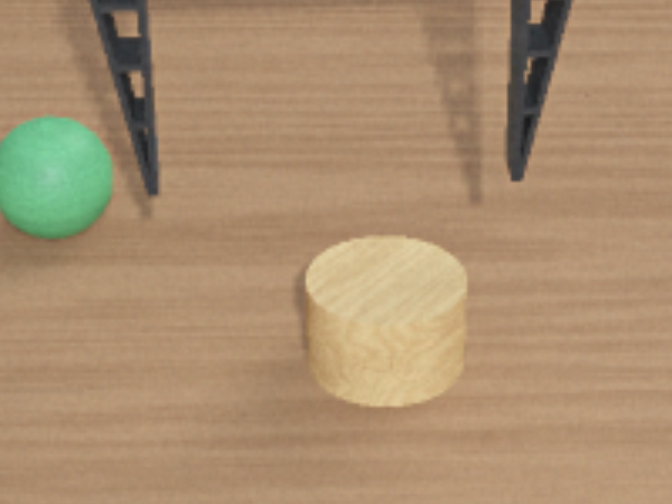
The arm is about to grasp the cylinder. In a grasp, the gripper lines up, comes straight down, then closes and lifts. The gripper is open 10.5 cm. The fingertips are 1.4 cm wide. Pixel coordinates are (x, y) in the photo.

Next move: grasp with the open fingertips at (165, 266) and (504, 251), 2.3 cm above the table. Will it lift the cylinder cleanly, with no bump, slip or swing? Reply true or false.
false
